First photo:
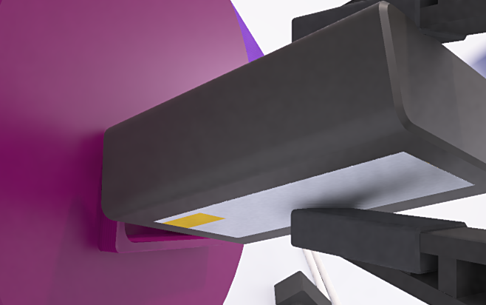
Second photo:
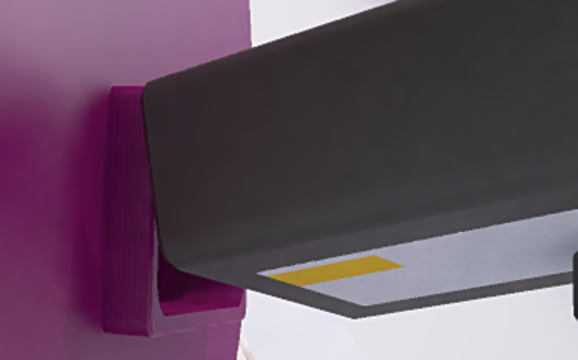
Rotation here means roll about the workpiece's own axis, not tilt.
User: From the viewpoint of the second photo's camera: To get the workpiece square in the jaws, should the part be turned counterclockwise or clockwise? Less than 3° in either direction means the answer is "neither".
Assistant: counterclockwise
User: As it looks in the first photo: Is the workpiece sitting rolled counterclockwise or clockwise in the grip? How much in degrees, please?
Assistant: 14° clockwise
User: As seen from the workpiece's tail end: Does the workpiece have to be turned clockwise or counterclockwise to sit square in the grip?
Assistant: counterclockwise
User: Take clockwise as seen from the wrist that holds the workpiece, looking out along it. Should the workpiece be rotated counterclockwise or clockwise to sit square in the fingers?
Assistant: counterclockwise
